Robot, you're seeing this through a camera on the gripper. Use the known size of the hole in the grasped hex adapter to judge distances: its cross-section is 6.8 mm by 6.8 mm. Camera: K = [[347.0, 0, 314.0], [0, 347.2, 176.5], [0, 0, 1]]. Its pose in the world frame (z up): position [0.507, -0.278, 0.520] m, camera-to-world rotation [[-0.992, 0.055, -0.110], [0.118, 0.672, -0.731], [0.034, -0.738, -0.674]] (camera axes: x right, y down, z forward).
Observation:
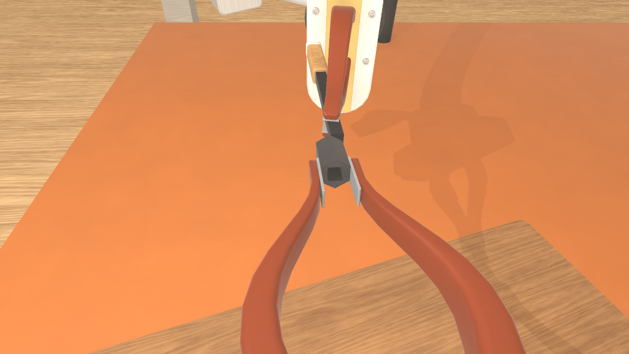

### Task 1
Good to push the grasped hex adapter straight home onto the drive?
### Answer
No. Swing the grasped hex adapter's rear end 12.2 degrees away from the camera, pivoting on its leading end. Move the grasped hex adapter 5 mm right and 2 mm towards the camera. Then slide it straight on.
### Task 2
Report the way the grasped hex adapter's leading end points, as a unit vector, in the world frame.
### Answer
[-0.04, -0.98, -0.17]
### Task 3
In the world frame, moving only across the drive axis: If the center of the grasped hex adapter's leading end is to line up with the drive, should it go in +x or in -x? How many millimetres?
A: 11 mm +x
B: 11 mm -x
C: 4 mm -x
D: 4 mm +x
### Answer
C
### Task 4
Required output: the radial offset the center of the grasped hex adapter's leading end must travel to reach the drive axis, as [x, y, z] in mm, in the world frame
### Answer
[-4.2, 0.1, 2.9]
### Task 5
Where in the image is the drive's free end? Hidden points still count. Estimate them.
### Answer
[337, 139]
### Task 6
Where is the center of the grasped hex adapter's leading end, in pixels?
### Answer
[328, 148]
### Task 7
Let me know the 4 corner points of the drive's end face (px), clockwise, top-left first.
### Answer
[330, 134], [344, 133], [343, 143], [330, 144]
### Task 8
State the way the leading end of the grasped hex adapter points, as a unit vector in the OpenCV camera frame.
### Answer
[-0.08, -0.54, 0.84]
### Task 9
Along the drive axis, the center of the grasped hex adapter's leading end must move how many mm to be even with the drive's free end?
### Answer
3 mm
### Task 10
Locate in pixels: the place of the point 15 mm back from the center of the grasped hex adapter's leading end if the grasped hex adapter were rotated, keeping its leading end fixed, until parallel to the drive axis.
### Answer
[333, 169]
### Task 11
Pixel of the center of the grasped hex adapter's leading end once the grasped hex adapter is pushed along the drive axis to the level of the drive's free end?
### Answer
[328, 144]
